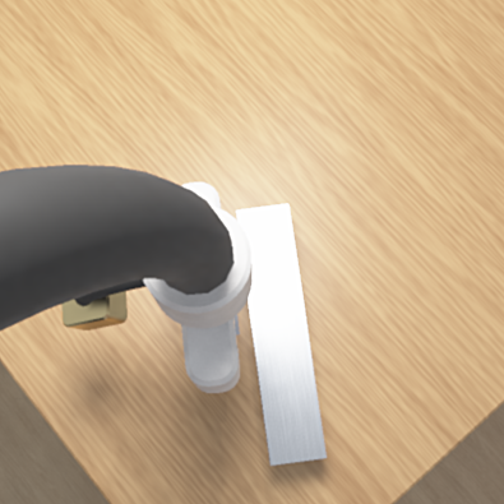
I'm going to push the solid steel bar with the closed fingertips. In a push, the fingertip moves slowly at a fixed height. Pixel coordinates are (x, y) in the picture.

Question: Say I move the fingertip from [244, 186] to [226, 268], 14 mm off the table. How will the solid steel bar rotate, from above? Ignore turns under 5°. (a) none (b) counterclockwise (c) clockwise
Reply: b
